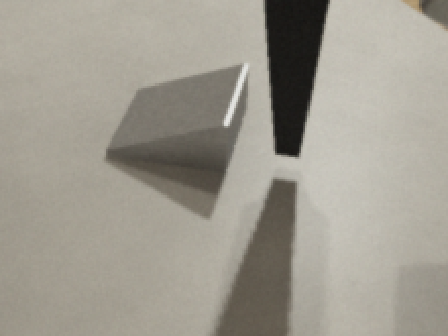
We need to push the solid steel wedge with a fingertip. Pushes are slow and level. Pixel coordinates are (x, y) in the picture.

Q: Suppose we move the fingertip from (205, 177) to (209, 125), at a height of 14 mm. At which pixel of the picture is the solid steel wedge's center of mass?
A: (194, 117)

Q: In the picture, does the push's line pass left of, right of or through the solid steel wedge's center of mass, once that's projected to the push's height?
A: Right of it

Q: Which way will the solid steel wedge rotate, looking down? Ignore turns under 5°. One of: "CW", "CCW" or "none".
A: CCW
